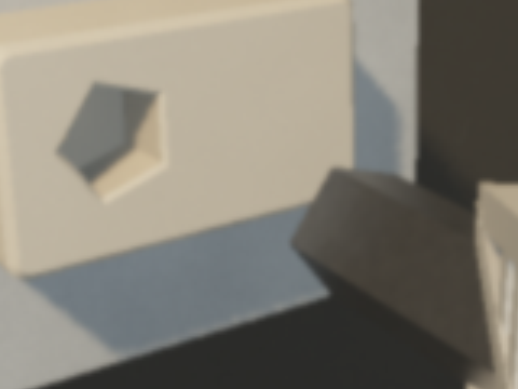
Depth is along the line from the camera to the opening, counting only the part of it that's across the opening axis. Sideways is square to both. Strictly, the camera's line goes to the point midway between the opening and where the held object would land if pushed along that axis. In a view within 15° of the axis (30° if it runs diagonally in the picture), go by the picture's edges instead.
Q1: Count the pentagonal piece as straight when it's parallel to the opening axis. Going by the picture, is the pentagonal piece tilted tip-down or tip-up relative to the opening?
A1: tip-up
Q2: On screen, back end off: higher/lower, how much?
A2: Lower, 1.7°
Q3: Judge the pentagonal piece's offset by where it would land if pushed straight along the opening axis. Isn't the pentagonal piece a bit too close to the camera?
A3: No
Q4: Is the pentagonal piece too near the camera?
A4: No
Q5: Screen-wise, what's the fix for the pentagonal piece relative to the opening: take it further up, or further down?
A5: Take it further down on the screen.
